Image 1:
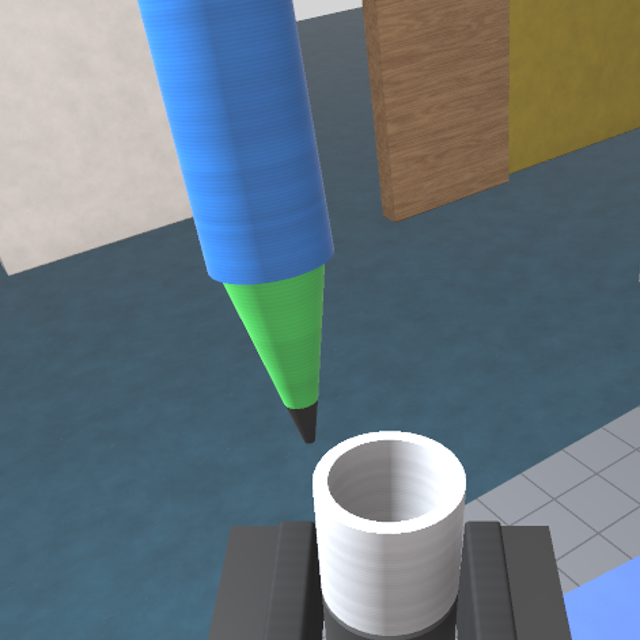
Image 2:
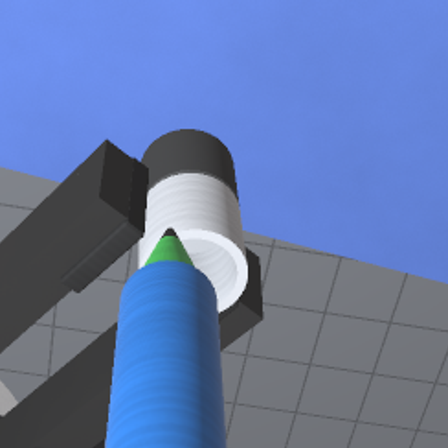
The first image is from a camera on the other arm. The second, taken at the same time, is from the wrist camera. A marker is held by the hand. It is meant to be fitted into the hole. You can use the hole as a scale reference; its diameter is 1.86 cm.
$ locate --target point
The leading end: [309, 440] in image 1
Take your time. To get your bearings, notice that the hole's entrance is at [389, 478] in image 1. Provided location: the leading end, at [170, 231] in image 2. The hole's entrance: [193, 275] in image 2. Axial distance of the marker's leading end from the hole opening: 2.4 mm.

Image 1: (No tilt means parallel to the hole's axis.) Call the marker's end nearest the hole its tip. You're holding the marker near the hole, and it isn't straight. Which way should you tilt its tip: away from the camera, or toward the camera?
away
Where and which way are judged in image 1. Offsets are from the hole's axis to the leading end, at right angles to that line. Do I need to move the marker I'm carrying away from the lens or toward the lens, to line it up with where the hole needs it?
I need to move it toward the lens.
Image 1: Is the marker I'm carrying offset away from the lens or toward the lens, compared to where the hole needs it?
It's offset away from the lens.
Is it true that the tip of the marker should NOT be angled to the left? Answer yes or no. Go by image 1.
no
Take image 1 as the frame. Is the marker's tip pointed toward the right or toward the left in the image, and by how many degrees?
Toward the right, 6°
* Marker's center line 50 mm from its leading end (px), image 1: [237, 99]
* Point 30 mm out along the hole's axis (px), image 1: [387, 300]
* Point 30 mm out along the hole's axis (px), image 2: [199, 369]
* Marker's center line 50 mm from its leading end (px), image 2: [167, 367]
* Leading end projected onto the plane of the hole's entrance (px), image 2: [169, 224]
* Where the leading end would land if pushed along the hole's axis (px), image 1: [310, 452]
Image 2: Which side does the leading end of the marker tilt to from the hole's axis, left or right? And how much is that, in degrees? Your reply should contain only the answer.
Right, 1°
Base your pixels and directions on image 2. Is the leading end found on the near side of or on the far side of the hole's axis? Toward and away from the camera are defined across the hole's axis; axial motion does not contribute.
Near side
